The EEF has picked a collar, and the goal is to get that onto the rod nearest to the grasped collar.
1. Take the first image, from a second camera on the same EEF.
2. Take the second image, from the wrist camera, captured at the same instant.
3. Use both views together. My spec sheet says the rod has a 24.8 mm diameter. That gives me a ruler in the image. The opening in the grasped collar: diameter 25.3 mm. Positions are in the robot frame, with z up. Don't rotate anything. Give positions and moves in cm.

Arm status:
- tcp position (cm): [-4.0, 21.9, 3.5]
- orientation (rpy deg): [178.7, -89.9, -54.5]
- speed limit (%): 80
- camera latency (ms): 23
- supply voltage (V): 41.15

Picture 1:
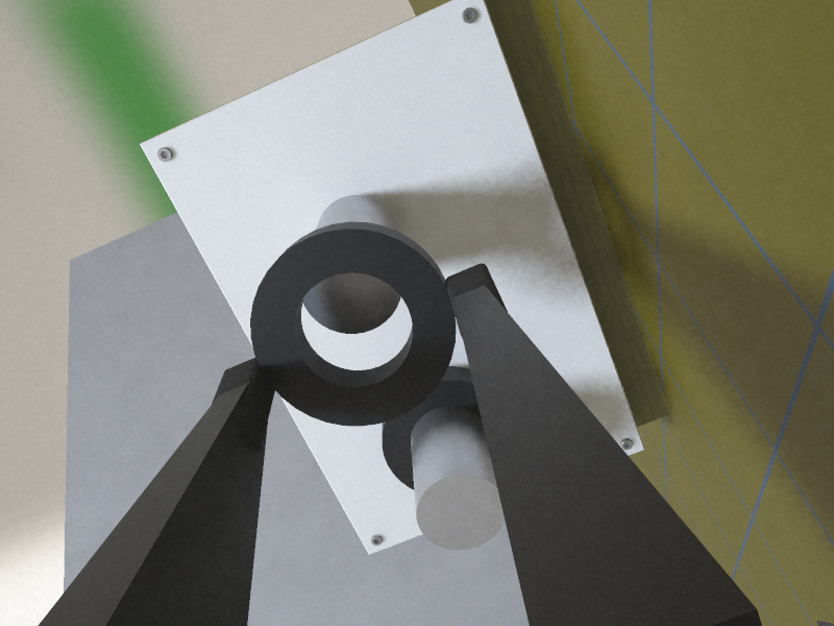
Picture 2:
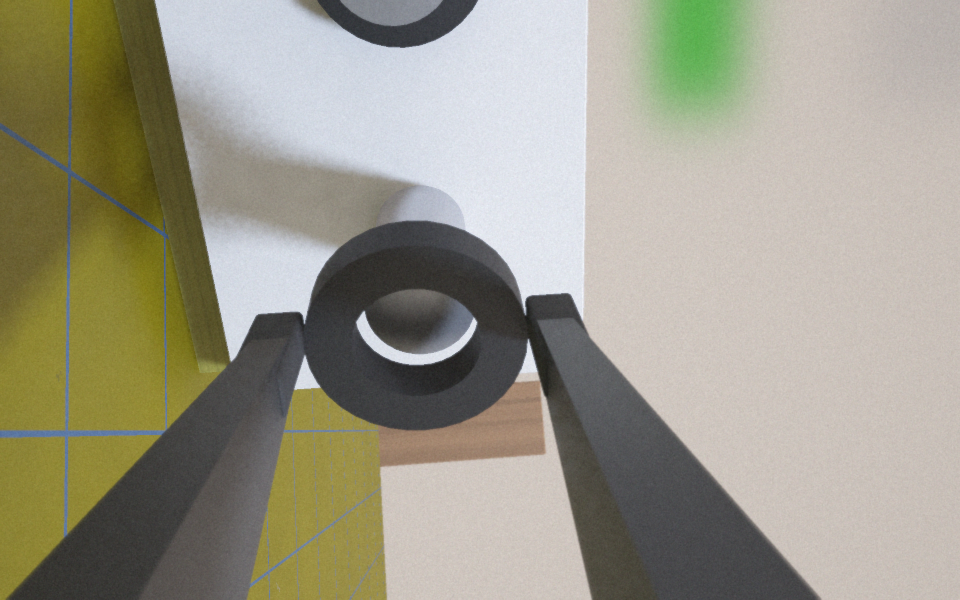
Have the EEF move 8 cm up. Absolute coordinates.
[-4.0, 21.9, 11.5]
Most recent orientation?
[178.7, -89.9, -54.5]
